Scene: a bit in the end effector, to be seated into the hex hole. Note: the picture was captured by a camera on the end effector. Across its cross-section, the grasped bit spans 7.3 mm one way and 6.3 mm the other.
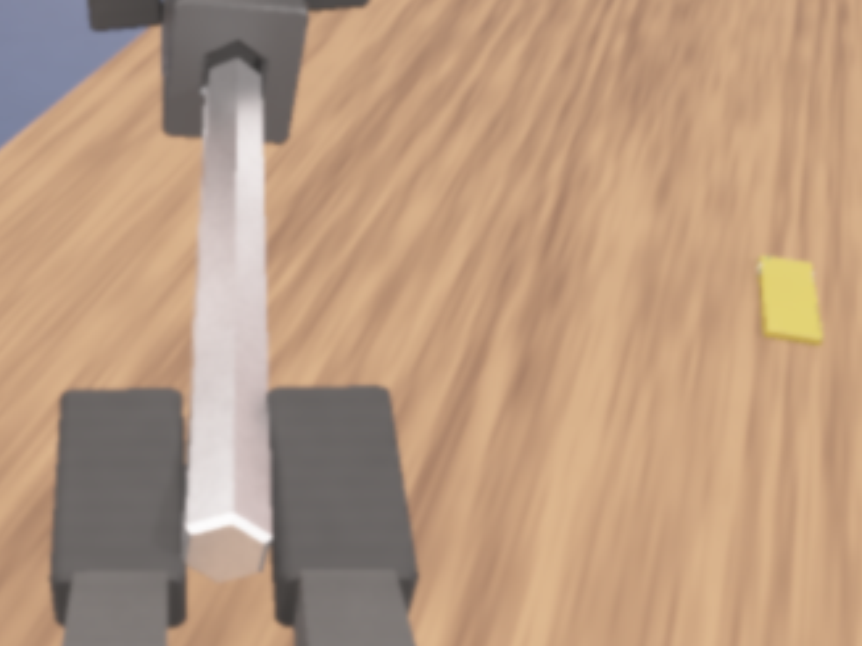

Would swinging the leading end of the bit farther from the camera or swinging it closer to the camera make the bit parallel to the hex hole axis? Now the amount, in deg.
Closer, 1 deg
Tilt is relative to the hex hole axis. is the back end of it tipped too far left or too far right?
left
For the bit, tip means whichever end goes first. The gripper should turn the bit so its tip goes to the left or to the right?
So the tip goes to the left.
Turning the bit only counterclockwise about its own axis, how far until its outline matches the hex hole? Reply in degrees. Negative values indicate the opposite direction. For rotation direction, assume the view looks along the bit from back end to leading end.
2
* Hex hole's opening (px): (233, 76)
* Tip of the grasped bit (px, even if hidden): (233, 85)
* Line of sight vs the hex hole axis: 24 deg
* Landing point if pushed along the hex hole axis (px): (232, 76)
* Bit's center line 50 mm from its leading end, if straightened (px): (257, 312)
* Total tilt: 3 deg
